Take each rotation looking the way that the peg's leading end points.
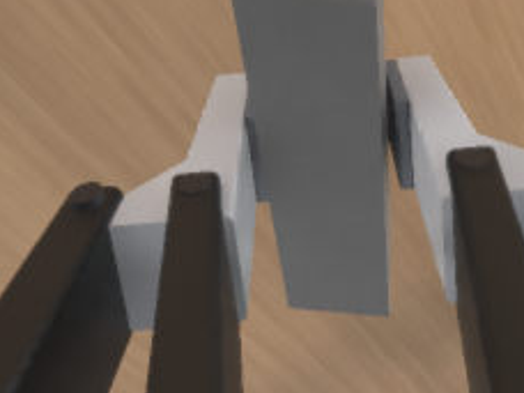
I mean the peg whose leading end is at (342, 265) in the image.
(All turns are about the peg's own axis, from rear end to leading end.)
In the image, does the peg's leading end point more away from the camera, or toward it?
Away
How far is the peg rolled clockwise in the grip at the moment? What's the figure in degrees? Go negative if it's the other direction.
10
